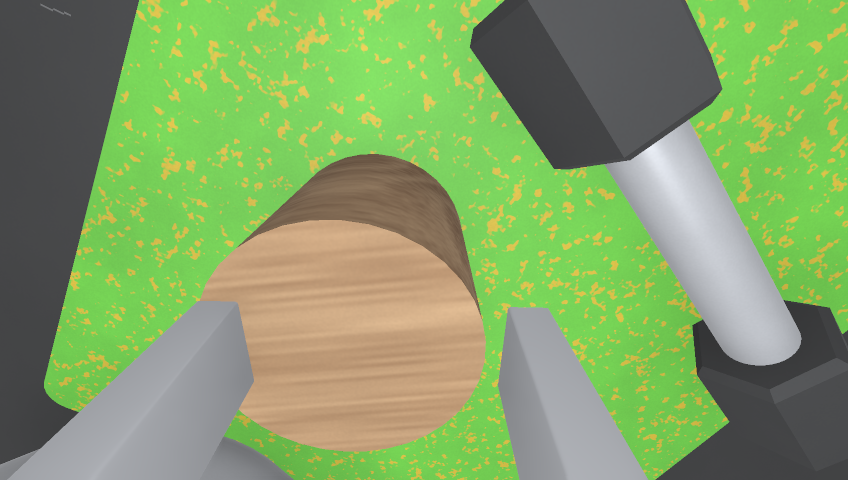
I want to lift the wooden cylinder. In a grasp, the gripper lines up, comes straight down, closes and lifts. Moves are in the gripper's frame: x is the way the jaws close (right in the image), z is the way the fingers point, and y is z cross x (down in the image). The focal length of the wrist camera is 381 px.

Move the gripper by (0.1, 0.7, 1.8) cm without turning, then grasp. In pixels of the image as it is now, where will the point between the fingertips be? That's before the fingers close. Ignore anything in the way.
(387, 322)

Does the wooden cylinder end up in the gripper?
No

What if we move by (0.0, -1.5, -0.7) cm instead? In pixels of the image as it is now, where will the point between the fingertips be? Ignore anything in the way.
(367, 307)

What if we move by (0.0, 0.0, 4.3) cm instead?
(391, 257)

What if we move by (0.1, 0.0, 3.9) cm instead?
(392, 264)

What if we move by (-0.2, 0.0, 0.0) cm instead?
(365, 347)
